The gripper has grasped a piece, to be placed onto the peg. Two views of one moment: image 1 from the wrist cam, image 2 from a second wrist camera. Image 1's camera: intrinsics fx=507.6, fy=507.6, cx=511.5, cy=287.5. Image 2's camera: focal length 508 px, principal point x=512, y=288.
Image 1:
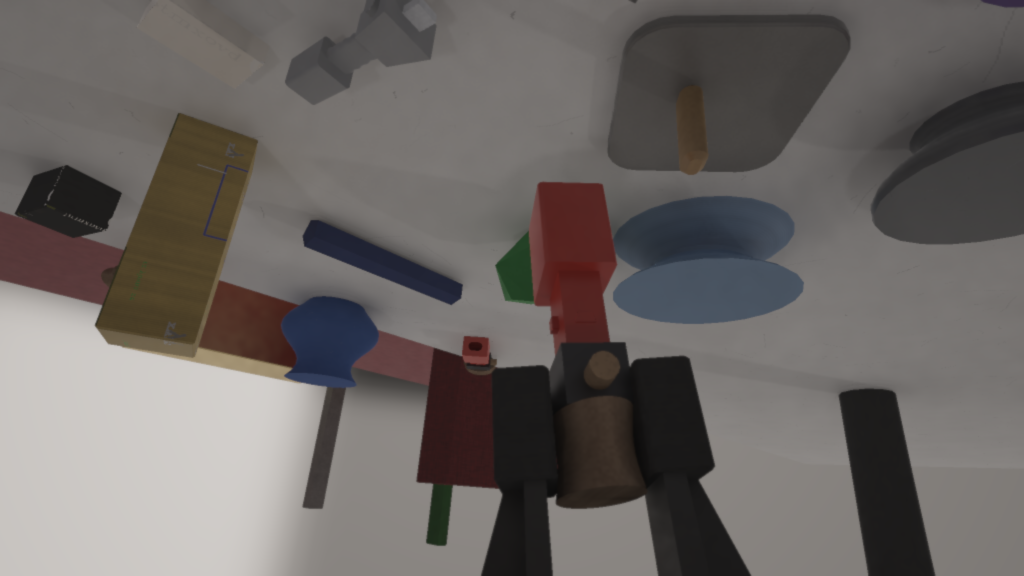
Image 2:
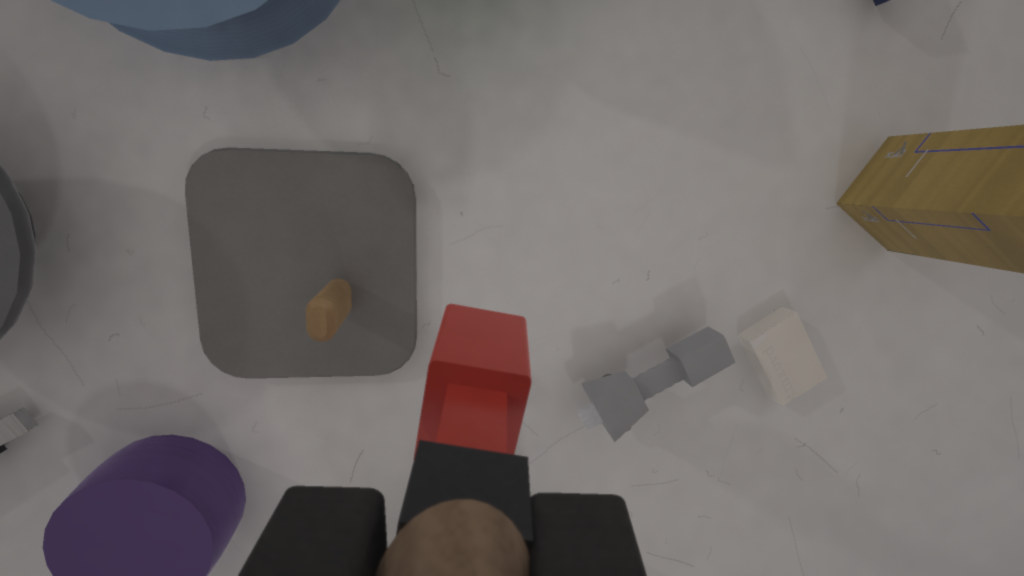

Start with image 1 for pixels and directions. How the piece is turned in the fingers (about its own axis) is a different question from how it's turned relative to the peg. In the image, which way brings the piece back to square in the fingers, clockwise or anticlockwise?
anticlockwise
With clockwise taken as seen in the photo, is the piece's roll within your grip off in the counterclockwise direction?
No
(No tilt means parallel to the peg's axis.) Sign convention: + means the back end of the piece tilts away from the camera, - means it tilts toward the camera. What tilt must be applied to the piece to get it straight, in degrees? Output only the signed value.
+7
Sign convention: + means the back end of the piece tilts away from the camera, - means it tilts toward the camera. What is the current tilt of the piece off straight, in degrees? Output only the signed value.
-7
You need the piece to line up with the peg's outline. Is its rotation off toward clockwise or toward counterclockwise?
It's off toward clockwise.
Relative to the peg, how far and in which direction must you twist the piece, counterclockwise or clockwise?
Twist it 9° counterclockwise.
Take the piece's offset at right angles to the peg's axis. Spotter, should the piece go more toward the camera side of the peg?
No
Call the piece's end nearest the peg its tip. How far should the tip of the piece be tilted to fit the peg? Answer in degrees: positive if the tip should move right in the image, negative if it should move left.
+8°
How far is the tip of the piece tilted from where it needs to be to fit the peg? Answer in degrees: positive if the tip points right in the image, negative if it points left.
-8°
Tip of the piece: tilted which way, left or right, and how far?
8° to the left
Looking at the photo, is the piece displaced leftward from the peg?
Yes
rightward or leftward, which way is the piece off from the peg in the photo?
leftward
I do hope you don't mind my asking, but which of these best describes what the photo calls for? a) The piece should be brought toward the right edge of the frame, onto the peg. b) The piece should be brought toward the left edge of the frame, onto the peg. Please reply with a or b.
a
